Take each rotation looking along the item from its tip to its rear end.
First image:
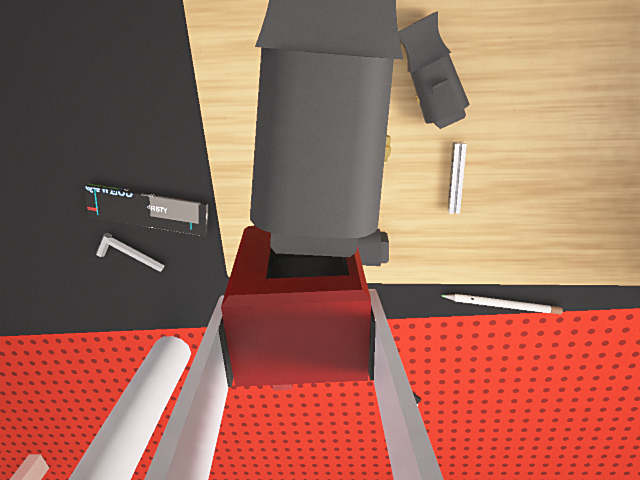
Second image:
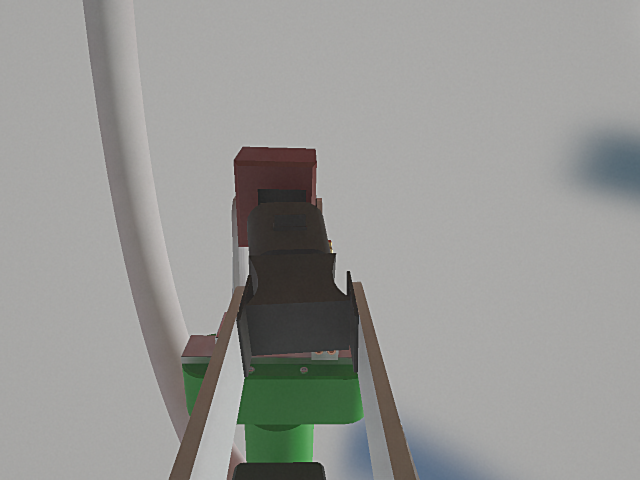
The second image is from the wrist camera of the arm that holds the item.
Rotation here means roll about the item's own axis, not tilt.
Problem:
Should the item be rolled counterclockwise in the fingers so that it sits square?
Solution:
no
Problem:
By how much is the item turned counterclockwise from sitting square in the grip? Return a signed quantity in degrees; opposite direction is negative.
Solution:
4
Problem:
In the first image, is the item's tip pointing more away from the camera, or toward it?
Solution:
away
